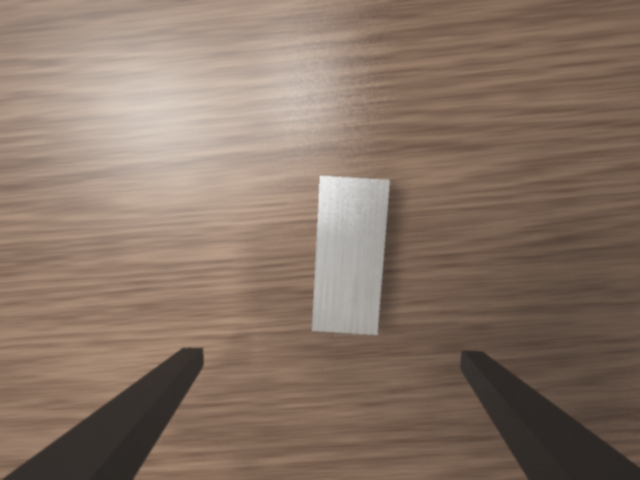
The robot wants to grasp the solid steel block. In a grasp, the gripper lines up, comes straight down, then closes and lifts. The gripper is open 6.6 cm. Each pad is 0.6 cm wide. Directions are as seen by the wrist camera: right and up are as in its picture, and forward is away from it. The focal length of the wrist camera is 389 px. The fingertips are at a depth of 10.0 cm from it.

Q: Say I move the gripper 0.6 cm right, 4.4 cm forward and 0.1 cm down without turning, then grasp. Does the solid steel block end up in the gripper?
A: Yes

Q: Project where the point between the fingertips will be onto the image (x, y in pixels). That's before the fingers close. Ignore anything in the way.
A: (343, 323)

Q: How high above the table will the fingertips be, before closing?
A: 1.0 cm
